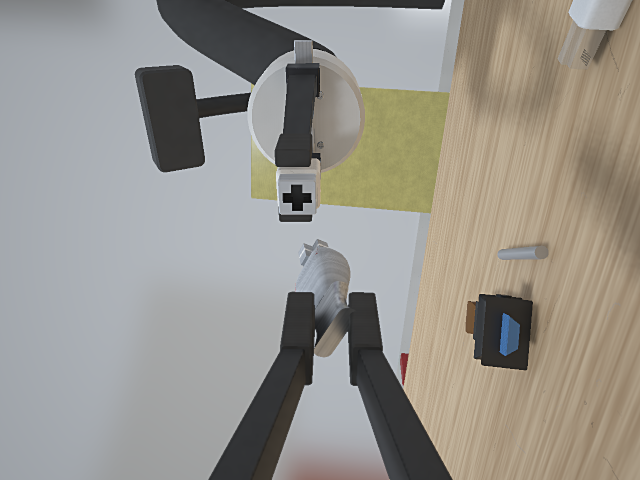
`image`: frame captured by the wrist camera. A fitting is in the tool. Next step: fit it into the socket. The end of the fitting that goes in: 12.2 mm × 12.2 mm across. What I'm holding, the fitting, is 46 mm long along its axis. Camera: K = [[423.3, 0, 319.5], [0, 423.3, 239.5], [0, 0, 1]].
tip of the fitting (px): (314, 252)
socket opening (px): (297, 198)
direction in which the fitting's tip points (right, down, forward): [-0.15, -0.50, 0.85]
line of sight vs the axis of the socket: 26 deg
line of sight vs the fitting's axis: 33 deg
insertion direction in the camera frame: [0.02, -0.52, 0.86]
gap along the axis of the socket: 28.3 mm
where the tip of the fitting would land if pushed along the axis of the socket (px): (316, 218)
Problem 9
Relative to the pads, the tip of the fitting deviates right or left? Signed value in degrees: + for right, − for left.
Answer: -10
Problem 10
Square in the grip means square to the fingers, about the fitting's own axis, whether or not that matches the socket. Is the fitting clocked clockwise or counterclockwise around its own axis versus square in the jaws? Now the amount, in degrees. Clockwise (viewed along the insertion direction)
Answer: clockwise, 29 deg
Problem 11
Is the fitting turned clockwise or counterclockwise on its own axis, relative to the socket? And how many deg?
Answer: clockwise, 29 deg
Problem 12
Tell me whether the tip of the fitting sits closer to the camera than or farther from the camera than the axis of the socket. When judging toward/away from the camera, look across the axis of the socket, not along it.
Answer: farther
